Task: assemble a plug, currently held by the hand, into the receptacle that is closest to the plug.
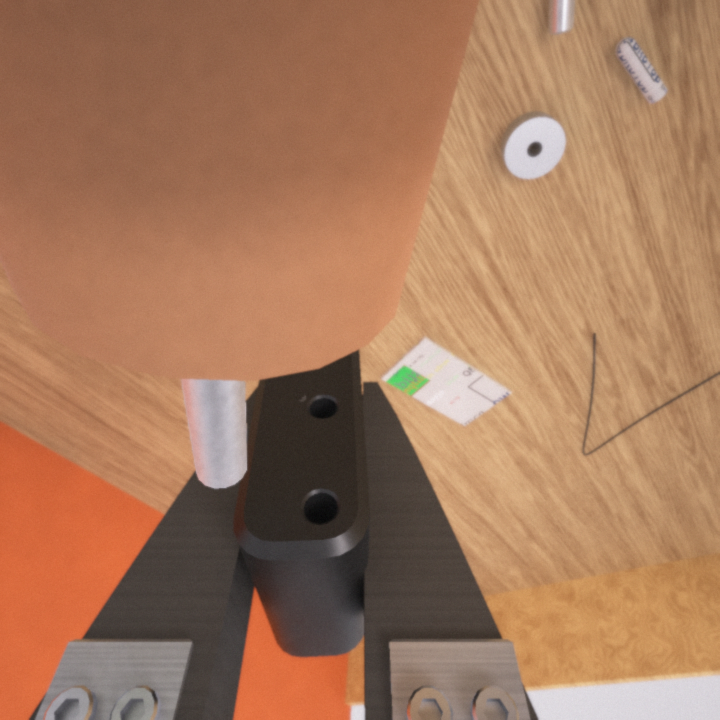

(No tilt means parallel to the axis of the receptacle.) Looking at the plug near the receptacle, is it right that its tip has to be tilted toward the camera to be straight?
Yes
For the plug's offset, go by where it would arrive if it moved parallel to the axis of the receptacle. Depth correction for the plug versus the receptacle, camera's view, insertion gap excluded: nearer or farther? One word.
farther
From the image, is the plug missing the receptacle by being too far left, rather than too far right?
Yes
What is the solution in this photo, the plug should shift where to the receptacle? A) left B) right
B
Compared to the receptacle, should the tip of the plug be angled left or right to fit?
Right.
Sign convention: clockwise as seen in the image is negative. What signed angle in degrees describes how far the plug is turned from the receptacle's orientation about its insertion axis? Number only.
-5
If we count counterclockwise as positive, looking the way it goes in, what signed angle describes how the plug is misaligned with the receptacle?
-5°
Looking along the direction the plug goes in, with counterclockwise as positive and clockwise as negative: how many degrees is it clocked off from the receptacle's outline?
-5°
